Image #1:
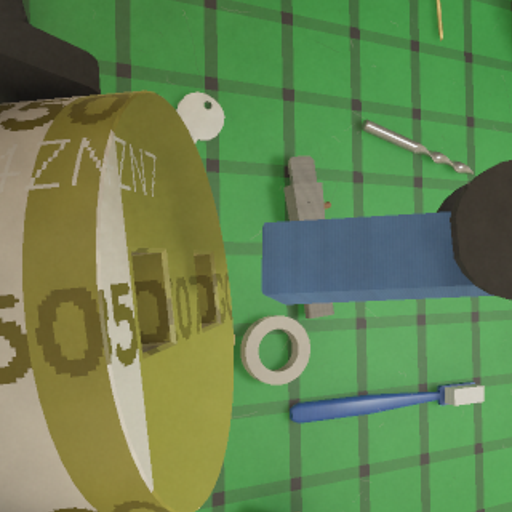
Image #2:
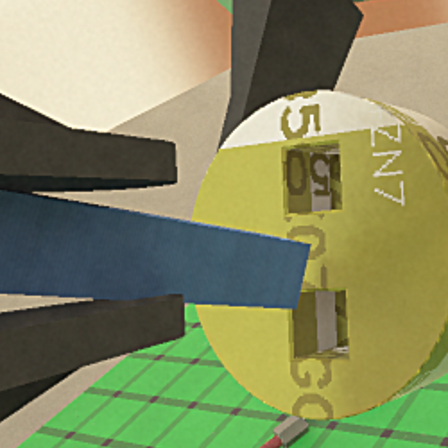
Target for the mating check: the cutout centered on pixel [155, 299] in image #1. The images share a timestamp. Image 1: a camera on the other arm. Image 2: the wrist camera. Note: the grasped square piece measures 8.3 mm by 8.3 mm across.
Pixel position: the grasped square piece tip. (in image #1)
[272, 265]

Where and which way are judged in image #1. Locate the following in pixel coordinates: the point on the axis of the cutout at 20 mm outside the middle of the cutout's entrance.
[356, 279]

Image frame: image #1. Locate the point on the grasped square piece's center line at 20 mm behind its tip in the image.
[440, 257]

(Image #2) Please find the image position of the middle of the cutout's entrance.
[311, 178]

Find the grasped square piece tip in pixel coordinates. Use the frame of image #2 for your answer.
[281, 270]

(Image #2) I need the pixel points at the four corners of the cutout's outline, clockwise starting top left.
[283, 149], [337, 142], [340, 209], [286, 213]

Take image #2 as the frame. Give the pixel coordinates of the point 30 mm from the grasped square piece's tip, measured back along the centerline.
[54, 244]

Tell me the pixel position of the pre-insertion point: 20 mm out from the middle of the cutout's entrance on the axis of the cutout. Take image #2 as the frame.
[205, 170]

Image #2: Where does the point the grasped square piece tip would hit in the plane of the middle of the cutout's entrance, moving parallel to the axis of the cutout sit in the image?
[328, 266]

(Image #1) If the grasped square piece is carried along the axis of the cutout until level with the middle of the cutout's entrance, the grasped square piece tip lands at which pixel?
[188, 274]

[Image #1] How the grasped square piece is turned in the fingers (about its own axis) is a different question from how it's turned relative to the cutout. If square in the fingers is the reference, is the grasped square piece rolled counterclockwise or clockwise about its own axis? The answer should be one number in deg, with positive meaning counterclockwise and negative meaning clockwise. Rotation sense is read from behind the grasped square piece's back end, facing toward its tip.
-12

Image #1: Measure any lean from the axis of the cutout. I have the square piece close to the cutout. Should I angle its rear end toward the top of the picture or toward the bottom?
Top

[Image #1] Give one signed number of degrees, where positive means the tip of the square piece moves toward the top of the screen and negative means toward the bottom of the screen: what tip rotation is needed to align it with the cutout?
-3

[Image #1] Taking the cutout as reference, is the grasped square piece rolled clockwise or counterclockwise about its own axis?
Clockwise

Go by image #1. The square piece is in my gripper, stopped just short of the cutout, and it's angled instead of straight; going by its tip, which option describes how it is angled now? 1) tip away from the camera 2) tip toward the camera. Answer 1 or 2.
1

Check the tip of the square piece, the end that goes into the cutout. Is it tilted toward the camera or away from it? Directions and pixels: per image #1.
Away from it

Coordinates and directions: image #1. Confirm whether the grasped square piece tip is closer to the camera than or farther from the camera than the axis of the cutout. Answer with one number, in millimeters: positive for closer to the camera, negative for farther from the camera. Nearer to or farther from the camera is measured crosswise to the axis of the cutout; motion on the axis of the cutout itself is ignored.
-13

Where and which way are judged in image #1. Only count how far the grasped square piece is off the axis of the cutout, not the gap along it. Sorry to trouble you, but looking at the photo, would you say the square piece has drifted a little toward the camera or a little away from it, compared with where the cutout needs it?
away

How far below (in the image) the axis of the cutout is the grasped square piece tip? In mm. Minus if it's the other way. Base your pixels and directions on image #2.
+12

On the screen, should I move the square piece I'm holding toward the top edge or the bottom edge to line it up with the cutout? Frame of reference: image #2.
top

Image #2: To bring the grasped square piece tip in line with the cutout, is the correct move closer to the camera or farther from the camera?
Farther

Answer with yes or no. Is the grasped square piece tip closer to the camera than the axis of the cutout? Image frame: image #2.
Yes
